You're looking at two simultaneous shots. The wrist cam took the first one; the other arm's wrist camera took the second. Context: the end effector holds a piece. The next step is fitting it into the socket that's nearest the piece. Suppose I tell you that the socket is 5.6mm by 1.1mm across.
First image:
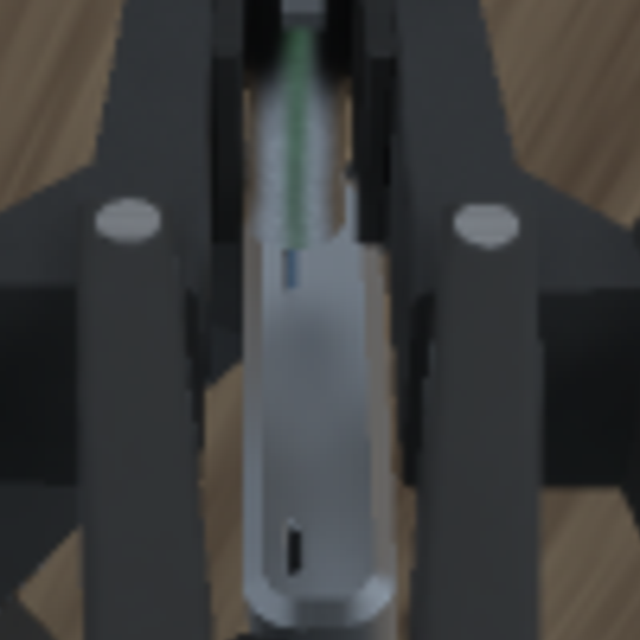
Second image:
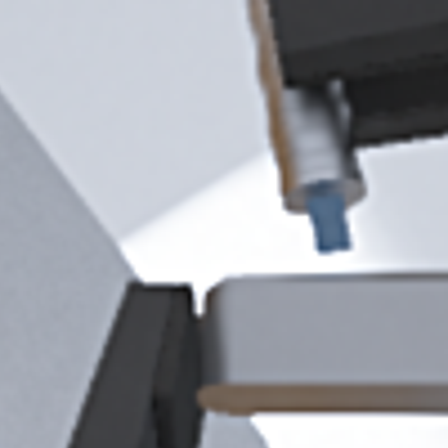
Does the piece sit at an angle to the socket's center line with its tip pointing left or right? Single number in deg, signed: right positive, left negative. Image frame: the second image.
+10
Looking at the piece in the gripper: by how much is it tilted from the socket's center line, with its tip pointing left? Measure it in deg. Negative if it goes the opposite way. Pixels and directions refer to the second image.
-10
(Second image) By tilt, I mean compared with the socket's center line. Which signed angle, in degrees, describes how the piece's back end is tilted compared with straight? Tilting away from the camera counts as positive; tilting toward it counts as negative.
+4°
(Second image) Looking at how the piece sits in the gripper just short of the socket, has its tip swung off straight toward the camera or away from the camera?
Its tip has swung 4° toward the camera.
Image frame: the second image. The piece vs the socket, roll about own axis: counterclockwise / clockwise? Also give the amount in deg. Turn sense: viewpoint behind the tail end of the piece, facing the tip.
Can't tell exactly from this view: somewhere between 12° clockwise and 19° counterclockwise. A closer look or another angle would help.
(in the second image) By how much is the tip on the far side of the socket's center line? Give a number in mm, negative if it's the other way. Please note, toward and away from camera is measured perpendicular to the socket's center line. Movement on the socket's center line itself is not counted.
+0.1
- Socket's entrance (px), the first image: (291, 267)
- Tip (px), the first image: (292, 273)
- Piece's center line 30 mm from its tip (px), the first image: (298, 34)
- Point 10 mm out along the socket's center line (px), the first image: (286, 207)
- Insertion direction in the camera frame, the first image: [0.05, 0.73, 0.69]
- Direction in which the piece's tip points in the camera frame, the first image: [-0.01, 0.84, 0.54]
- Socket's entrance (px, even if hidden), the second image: (304, 280)
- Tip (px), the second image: (334, 252)
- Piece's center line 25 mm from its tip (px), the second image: (304, 99)
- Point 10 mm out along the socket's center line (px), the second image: (305, 212)
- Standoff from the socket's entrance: 4.2 mm
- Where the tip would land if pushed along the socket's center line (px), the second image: (334, 281)
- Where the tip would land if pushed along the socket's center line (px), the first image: (294, 298)
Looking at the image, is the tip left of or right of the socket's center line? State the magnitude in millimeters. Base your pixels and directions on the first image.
Right, 0.1 mm
